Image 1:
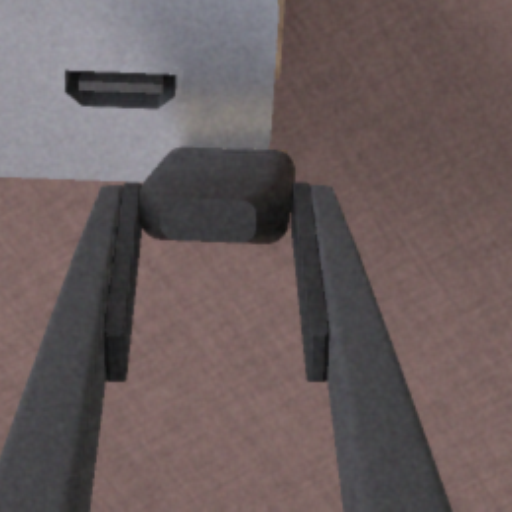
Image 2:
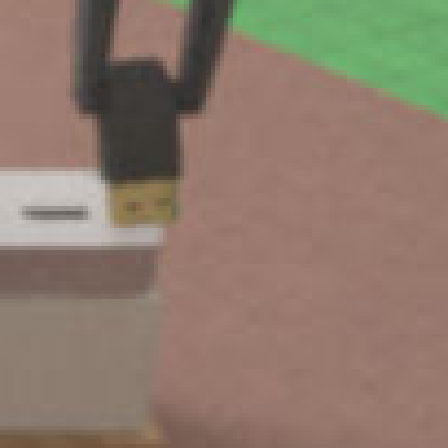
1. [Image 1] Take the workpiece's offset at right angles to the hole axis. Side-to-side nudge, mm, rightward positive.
-15.9 mm
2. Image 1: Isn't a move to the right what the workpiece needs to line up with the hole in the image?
No
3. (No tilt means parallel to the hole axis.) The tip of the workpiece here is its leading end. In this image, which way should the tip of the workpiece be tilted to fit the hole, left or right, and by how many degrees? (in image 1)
Left, 7 degrees
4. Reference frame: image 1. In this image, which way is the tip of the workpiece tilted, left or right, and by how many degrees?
Right, 7 degrees
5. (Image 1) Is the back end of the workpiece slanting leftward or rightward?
It slants leftward.
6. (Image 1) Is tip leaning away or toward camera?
away
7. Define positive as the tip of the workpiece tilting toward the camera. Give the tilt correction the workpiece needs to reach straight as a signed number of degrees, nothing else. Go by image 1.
18
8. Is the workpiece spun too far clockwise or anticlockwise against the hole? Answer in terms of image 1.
anticlockwise
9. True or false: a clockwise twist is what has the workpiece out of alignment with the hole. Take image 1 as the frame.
False
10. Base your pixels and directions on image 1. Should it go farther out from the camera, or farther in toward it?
Farther in toward the camera, 8.7 mm.
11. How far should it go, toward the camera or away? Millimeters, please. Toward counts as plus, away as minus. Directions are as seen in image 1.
+8.7 mm
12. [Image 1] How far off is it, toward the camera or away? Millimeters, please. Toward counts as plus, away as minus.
-8.7 mm
